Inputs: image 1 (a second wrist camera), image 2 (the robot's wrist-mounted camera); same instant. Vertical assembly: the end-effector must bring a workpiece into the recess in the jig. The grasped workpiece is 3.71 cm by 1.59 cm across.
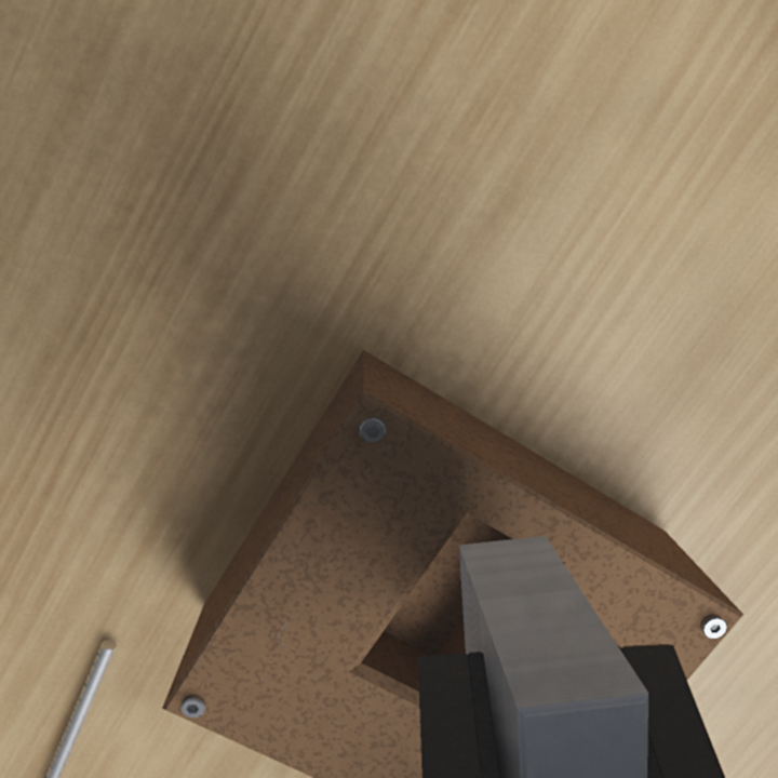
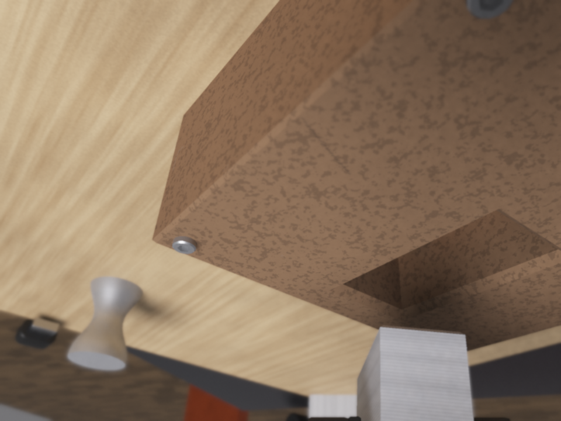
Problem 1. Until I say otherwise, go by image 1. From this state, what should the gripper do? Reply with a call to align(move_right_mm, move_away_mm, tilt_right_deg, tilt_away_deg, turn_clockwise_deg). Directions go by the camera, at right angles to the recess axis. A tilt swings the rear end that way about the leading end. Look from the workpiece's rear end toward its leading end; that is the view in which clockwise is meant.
align(-9.3, 6.7, -2, 2, 37)
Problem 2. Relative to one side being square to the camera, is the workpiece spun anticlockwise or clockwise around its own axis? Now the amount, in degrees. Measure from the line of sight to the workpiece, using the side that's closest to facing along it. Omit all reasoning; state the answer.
clockwise, 17°
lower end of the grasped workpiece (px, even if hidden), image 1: [505, 628]
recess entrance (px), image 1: [454, 617]
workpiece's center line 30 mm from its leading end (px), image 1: [555, 751]
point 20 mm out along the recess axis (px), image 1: [469, 683]
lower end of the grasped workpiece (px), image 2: [403, 356]
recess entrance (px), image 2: [441, 275]
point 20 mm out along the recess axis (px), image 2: [451, 364]
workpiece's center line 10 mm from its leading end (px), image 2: [404, 403]
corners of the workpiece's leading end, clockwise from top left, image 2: [383, 325], [459, 332], [418, 381], [360, 375]
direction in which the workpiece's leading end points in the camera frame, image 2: [0.10, -0.84, 0.54]
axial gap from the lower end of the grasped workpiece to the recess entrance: 16.2 mm
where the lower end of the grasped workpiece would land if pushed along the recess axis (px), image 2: [398, 289]
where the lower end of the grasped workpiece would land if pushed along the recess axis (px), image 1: [489, 580]
